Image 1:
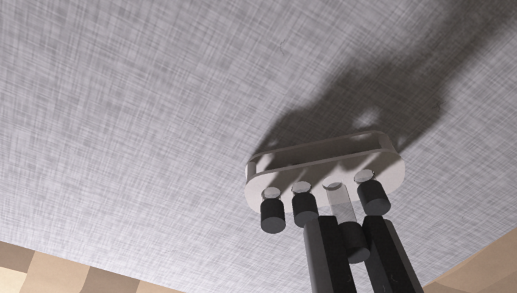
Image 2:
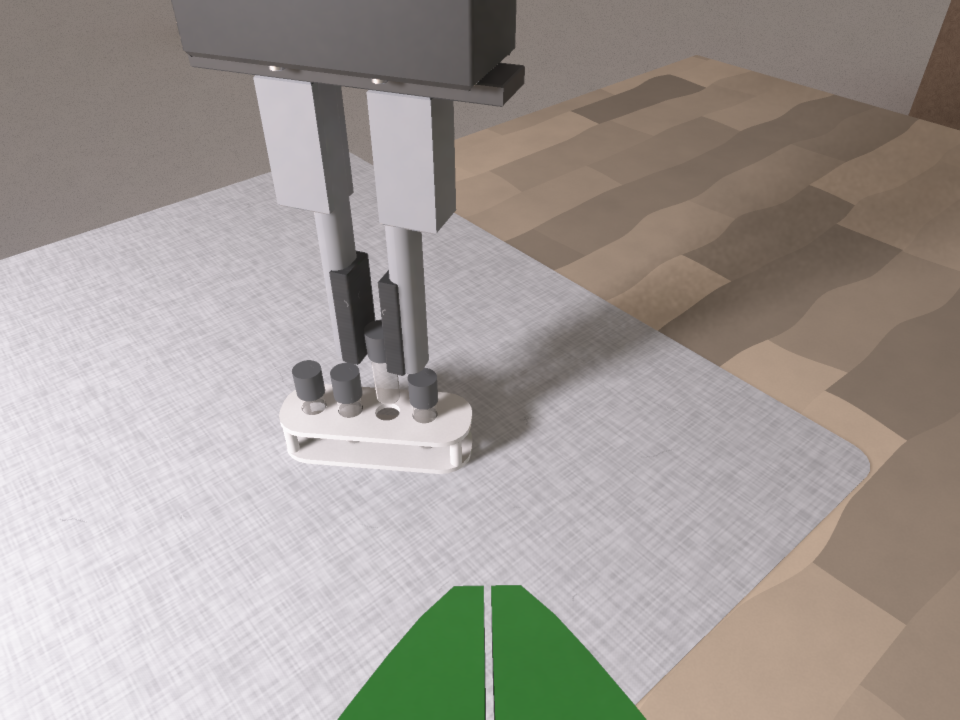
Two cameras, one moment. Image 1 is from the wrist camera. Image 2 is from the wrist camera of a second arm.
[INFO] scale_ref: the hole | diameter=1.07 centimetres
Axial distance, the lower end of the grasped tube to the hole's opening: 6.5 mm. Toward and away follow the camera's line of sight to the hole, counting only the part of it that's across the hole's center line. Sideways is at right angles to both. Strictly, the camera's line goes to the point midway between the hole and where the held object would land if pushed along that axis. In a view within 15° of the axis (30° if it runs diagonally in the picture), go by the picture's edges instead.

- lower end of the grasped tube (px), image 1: [335, 188]
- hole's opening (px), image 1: [332, 183]
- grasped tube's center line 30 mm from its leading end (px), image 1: [350, 239]
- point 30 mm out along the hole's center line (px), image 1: [346, 229]
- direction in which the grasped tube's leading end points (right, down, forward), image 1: [-0.01, -0.63, 0.78]
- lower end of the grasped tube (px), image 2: [388, 397]
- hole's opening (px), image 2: [387, 411]
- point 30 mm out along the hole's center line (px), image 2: [381, 358]
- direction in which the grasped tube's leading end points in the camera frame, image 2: [0.02, 0.74, 0.67]
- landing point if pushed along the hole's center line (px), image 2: [390, 408]
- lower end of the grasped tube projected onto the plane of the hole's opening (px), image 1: [333, 179]
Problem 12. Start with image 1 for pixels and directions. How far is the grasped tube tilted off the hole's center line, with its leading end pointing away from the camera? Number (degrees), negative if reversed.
-2
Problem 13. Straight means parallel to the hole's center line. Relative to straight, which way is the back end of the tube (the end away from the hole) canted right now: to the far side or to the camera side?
Far side
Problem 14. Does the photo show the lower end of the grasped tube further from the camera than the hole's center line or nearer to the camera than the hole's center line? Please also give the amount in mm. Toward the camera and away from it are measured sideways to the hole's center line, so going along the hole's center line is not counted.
nearer, 2.2 mm
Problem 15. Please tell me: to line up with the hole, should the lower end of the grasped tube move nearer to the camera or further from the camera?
further
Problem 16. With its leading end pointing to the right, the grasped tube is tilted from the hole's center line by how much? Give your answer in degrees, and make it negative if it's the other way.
1
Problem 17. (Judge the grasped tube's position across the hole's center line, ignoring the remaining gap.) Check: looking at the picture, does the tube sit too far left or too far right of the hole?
Too far right
